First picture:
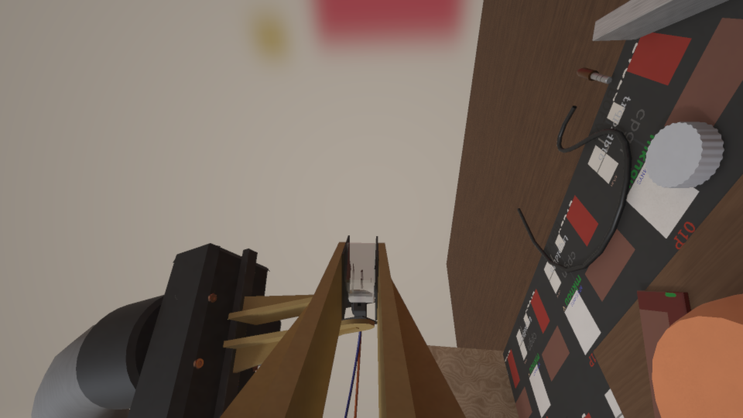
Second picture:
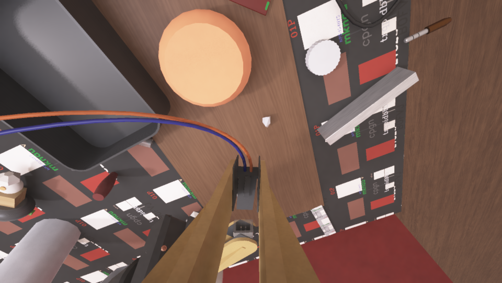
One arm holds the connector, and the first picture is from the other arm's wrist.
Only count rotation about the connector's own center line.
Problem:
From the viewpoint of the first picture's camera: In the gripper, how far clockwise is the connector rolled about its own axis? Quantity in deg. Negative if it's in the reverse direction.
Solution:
3

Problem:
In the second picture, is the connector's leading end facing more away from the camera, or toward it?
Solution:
away

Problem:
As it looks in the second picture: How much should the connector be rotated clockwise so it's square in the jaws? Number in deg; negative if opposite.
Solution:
3
